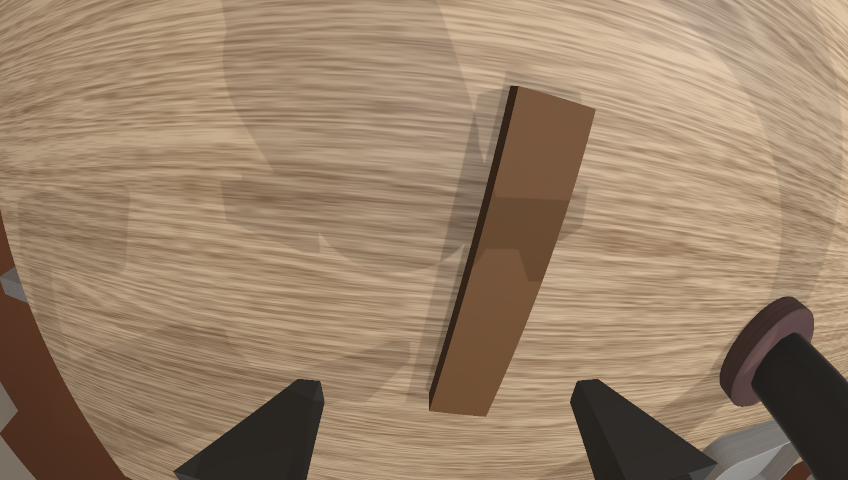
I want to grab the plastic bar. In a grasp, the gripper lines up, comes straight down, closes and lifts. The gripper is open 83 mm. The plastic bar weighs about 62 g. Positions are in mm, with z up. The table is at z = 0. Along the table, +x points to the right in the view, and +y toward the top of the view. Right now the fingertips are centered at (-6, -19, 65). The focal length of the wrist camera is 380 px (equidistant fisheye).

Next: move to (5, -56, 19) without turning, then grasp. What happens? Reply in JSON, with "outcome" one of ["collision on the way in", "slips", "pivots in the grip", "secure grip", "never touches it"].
{"outcome": "never touches it"}

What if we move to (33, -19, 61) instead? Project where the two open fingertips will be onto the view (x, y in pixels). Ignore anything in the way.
(443, 385) and (662, 370)

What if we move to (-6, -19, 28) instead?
(341, 325) and (545, 327)

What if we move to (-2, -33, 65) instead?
(341, 420) and (574, 417)

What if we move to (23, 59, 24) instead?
(411, 121) and (639, 138)

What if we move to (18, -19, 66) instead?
(394, 395) and (633, 383)
